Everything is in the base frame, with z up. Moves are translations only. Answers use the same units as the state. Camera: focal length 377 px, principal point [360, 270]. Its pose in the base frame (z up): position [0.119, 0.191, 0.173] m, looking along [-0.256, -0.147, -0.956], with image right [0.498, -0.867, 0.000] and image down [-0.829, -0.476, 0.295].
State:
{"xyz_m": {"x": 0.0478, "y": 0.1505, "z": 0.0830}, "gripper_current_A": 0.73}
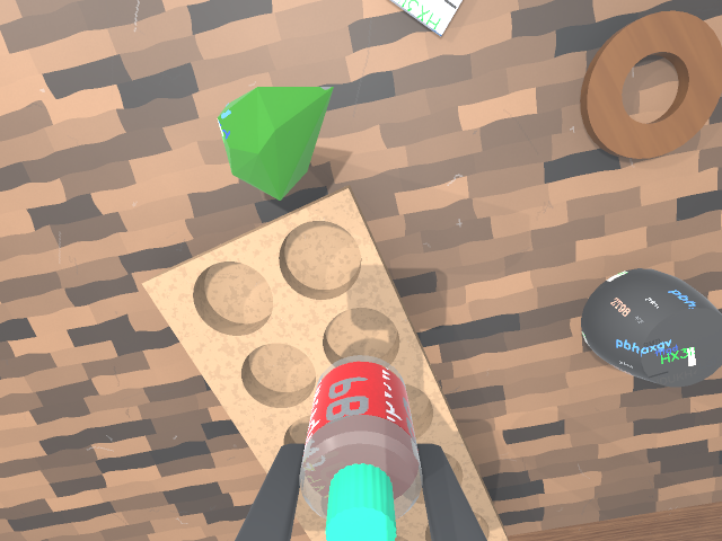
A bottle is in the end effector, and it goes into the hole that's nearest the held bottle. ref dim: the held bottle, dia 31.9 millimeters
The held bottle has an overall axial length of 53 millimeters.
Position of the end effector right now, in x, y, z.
{"x": 0.0478, "y": 0.1505, "z": 0.0830}
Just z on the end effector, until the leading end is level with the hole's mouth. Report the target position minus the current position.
{"x": 0.0000, "y": 0.0000, "z": -0.0391}
